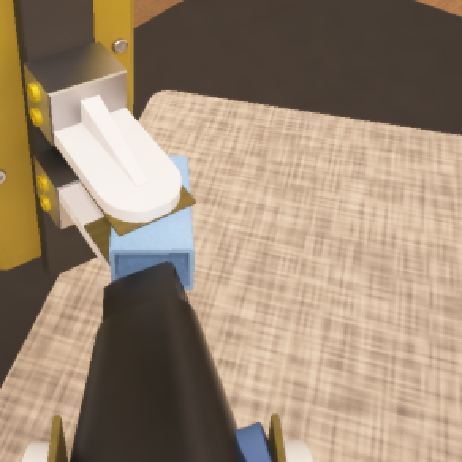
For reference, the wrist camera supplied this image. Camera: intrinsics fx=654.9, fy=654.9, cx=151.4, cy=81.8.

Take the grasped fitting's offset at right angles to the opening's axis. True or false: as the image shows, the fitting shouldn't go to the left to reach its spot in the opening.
True

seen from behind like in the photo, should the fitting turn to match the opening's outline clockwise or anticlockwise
clockwise

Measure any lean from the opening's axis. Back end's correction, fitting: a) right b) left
b

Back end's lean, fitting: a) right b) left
a

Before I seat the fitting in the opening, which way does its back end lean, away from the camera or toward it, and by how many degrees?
Toward the camera, by 17 degrees.

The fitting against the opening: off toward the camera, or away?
toward the camera

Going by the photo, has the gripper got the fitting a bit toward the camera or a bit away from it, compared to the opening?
A bit toward the camera, 1.0 mm.
